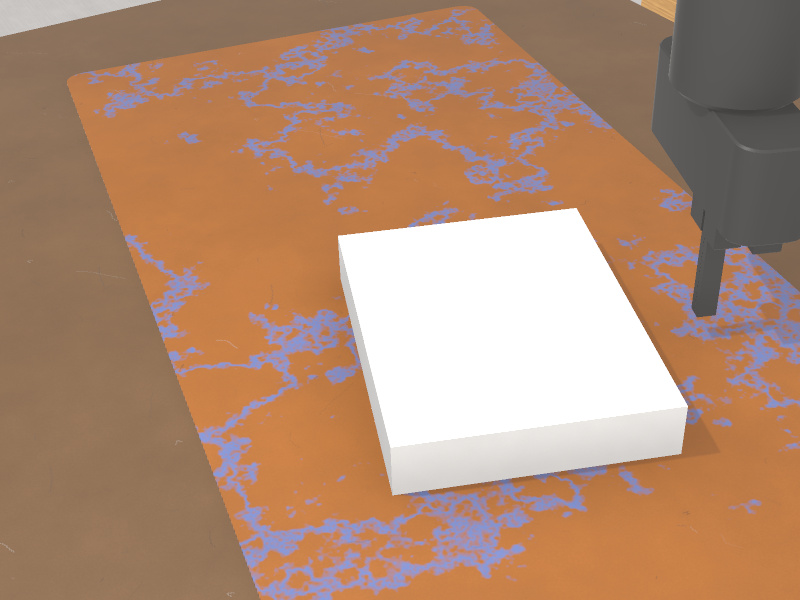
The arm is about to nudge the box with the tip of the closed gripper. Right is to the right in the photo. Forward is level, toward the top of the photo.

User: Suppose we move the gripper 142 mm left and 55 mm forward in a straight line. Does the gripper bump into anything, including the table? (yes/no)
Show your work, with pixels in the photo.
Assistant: Path of the gripper's tip: (703, 312) to (396, 253)
Height above the table: 13 mm to 13 mm
After 39 mm, a finger hits the box at (615, 279).
Answer: yes
